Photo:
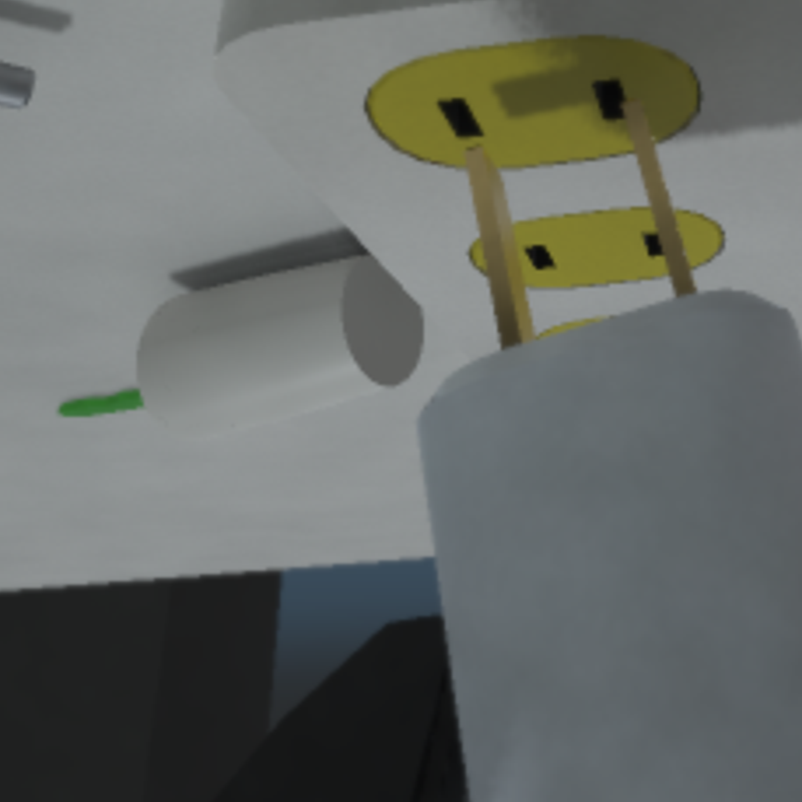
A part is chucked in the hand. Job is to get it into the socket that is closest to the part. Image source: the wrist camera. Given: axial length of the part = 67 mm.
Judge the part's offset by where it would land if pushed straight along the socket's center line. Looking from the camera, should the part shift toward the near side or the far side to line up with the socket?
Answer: Far side

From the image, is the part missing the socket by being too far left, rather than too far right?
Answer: No

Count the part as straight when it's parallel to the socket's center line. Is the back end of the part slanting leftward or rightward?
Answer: It slants rightward.

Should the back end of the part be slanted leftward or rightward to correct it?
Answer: It should be slanted leftward.
